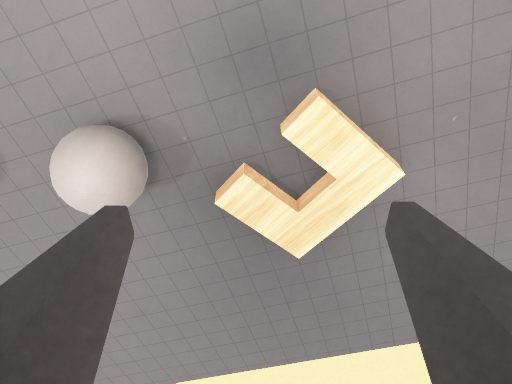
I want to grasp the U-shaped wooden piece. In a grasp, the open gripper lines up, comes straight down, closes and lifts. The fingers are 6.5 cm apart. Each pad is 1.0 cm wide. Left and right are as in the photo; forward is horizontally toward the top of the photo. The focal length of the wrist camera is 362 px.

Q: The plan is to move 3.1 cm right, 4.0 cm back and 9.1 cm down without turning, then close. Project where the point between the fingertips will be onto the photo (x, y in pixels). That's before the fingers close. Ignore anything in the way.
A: (316, 171)

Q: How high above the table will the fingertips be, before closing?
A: 0.8 cm

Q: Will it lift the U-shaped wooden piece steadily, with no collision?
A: No
